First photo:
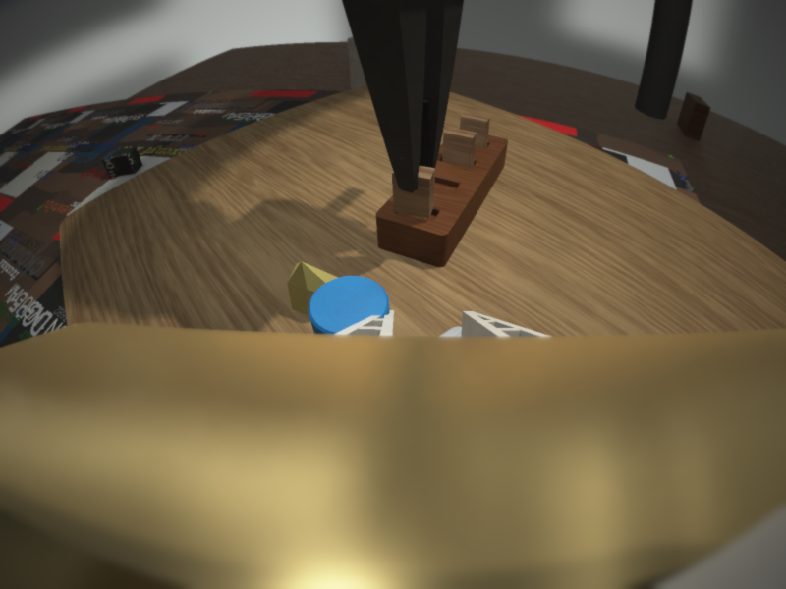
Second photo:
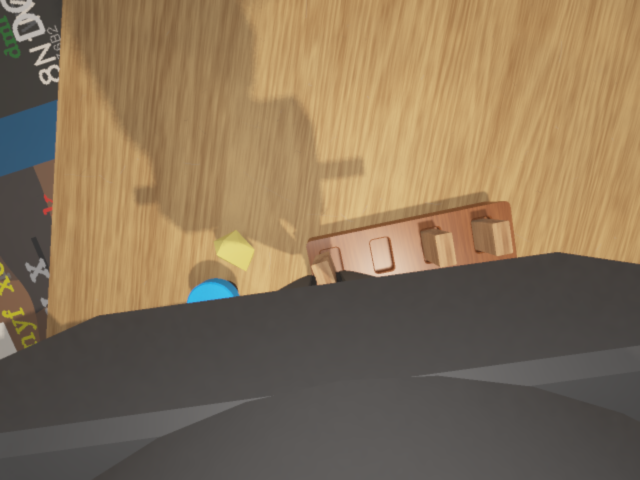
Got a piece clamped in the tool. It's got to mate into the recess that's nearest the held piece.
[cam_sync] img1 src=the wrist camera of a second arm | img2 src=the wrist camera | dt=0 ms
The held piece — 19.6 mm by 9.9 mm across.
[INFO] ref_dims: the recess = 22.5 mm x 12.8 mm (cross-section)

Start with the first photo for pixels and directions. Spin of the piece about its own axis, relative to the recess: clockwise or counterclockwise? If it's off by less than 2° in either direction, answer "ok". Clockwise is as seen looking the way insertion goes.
Counterclockwise
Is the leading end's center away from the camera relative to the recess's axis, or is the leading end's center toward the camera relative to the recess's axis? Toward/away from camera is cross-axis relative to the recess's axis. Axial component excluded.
Toward
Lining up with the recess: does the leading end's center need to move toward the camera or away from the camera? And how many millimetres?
3.2 mm away
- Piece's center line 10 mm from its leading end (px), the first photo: (413, 194)
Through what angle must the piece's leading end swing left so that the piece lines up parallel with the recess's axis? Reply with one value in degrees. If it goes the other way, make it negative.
0
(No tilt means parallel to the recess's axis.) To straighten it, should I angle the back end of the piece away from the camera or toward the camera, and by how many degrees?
Away from the camera, 5 degrees
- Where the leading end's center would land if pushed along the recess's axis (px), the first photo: (413, 213)
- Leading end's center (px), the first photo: (413, 209)
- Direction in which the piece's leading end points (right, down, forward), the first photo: [0.04, 0.62, 0.79]
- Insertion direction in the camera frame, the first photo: [0.03, 0.68, 0.73]
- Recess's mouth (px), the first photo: (416, 210)
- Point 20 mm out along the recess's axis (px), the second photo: (333, 272)
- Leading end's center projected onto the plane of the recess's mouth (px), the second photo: (327, 266)
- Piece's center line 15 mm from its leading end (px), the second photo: (326, 273)
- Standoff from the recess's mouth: 2.7 mm
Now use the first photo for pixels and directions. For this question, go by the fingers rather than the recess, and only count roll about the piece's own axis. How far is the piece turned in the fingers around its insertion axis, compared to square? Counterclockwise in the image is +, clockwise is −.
12°
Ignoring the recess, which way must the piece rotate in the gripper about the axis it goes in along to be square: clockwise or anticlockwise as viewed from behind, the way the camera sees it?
clockwise
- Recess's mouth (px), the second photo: (332, 265)
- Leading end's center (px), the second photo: (327, 267)
